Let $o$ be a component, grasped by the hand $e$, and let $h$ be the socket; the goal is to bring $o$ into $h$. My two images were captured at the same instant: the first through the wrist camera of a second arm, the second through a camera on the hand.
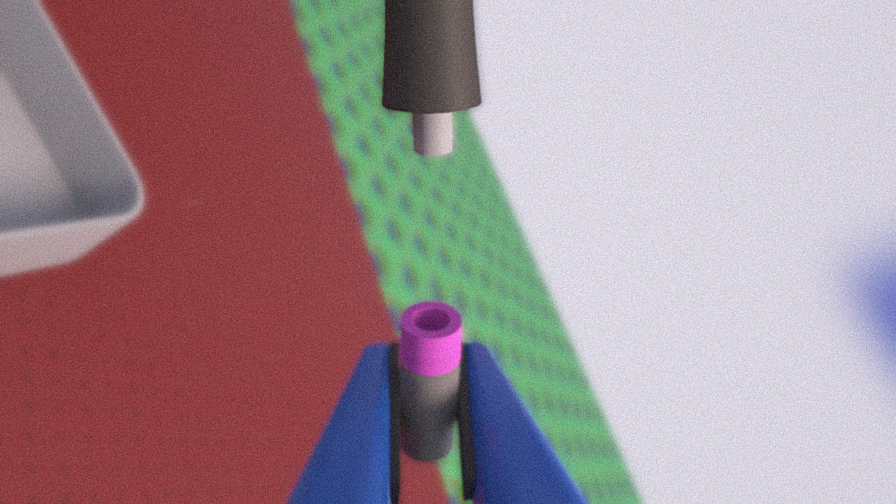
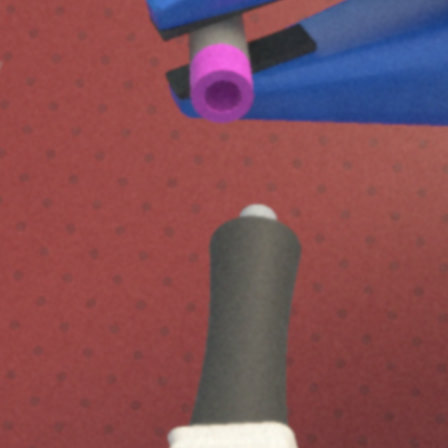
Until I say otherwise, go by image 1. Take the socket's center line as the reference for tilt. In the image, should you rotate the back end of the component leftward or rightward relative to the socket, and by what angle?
Rightward, 3°
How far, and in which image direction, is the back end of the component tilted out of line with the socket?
3° to the left
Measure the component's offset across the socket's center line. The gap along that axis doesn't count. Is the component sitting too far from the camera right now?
No
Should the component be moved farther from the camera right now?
Yes
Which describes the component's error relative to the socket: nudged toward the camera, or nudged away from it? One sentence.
It's nudged toward the camera.
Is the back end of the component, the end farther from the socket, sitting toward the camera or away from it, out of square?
Away from it
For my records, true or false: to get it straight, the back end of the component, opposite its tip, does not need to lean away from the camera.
True
